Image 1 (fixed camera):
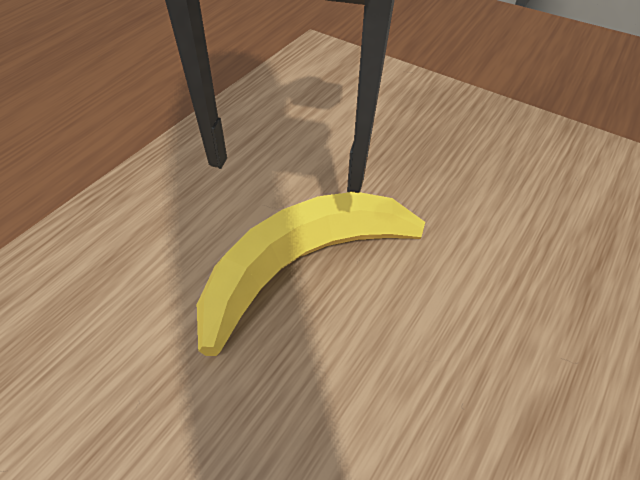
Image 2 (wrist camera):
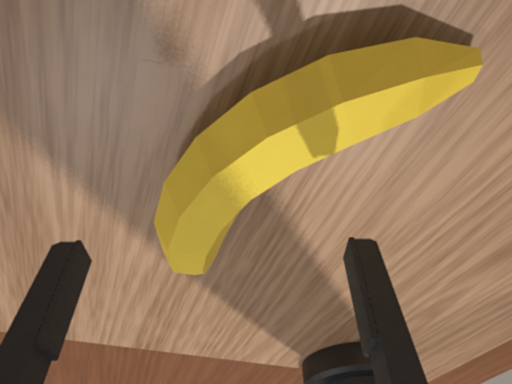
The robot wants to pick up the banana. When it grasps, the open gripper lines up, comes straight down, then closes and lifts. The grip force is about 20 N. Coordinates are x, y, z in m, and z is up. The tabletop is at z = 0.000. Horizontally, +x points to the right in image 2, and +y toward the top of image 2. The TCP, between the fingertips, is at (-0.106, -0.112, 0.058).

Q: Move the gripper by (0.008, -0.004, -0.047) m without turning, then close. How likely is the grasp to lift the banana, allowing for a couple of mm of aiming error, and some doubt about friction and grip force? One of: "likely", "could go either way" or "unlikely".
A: likely

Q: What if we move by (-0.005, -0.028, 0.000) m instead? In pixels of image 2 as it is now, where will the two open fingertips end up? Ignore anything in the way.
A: (98, 299) and (315, 297)

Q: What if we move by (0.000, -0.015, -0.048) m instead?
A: (135, 171) and (317, 170)
